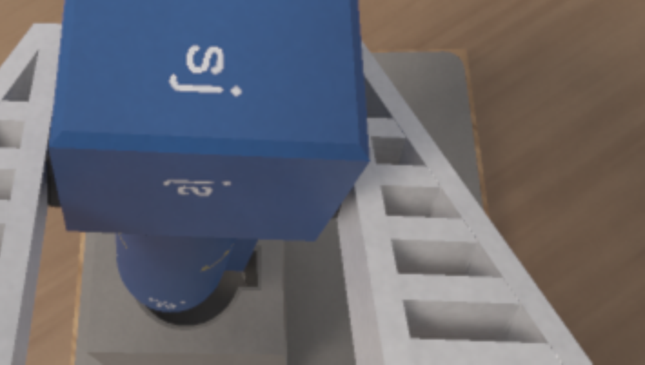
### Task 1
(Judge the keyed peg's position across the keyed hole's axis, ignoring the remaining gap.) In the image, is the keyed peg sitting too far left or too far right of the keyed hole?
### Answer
Left
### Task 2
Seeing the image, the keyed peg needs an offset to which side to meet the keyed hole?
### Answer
The right
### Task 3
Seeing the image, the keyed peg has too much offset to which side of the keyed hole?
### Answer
The left
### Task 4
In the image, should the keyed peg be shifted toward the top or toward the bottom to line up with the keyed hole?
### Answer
Toward the top
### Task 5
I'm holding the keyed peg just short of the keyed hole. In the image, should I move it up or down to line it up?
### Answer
up
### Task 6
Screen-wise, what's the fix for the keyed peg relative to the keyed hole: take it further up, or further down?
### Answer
Take it further up on the screen.
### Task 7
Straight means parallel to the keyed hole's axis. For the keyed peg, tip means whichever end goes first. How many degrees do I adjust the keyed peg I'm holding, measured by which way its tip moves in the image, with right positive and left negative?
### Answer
9°
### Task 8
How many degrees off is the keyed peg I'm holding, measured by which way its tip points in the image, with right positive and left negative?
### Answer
-9°
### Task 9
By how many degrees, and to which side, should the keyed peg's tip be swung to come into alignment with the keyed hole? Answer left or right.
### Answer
9 degrees, right
